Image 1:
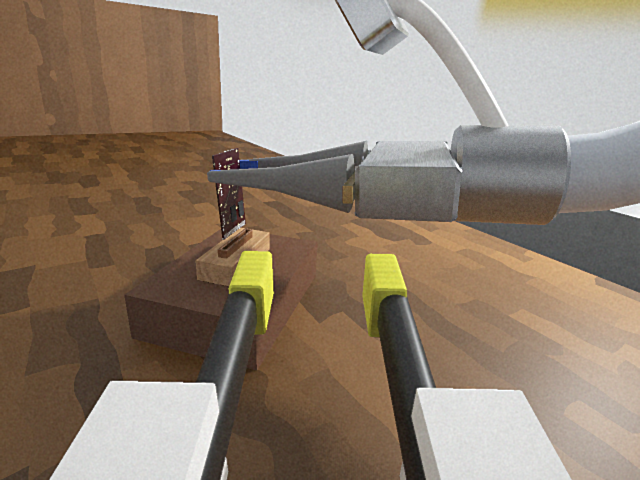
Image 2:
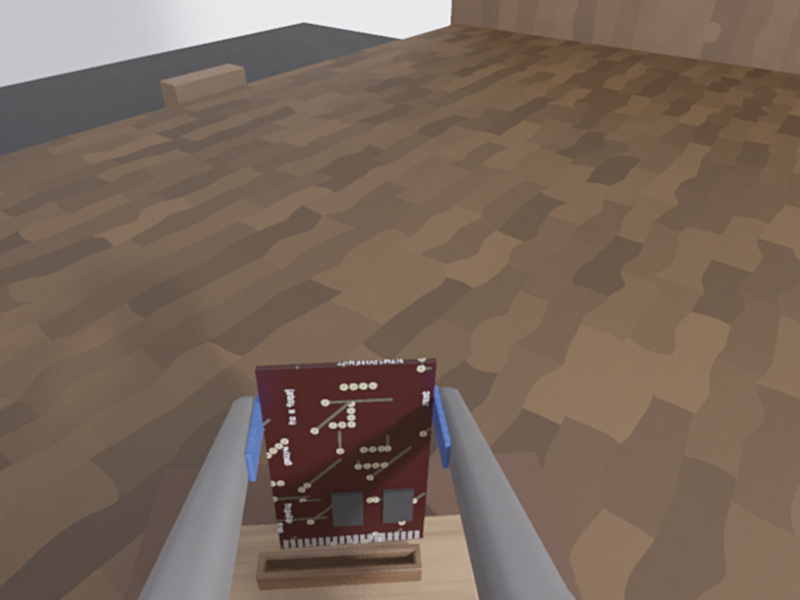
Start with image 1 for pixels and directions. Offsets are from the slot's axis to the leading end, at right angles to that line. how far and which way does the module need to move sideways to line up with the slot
1 mm right
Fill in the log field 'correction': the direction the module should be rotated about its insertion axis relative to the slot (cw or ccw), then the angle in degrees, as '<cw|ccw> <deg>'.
cw 2
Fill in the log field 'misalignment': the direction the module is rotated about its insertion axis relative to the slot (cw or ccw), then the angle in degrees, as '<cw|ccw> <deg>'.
ccw 2
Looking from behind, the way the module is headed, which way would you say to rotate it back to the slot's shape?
Clockwise.
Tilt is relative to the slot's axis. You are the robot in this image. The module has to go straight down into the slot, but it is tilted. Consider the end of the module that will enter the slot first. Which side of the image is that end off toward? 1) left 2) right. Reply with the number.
2
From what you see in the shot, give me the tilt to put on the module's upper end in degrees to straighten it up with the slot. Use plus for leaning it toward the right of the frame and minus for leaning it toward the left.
4°
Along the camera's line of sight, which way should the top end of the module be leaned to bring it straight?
Toward the camera
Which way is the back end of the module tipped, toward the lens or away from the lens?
Away from the lens
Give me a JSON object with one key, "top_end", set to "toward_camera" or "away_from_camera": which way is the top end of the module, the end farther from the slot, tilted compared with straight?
{"top_end": "away_from_camera"}
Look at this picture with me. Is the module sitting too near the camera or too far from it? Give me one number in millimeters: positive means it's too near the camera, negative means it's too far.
-5 mm
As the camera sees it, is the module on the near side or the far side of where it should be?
the far side
